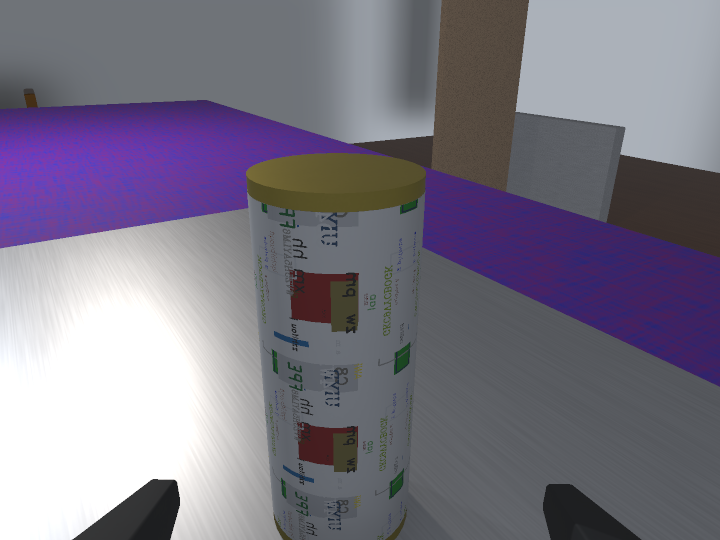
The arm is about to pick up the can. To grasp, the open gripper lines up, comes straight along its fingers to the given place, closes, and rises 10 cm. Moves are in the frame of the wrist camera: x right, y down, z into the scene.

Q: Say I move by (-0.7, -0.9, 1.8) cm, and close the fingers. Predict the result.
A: The fingers miss it, and close on air.

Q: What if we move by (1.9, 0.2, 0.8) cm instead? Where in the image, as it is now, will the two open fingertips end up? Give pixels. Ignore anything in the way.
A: (263, 485) and (607, 489)

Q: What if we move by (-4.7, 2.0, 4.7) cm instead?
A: (86, 492) and (354, 495)
